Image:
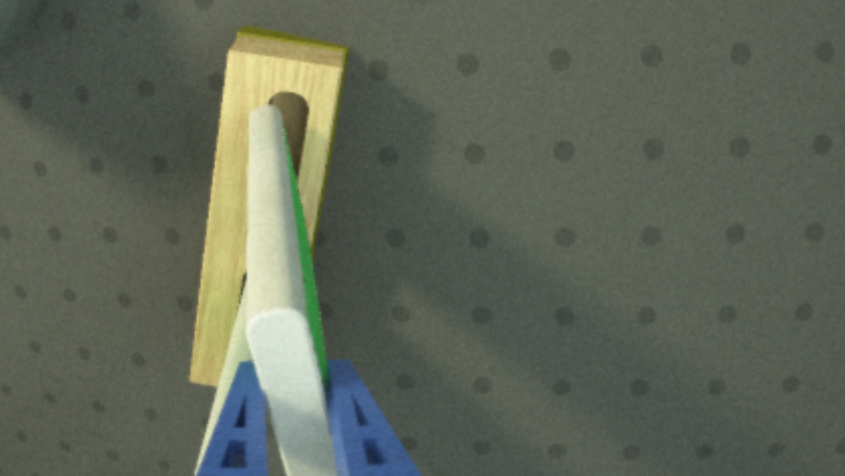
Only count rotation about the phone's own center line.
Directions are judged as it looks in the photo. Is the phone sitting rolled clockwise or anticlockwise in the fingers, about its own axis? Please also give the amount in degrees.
anticlockwise, 14°
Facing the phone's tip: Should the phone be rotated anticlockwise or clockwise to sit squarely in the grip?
anticlockwise
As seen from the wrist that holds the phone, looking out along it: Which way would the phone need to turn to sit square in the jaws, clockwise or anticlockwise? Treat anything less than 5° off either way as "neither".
clockwise
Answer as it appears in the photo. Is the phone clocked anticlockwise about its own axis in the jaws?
yes
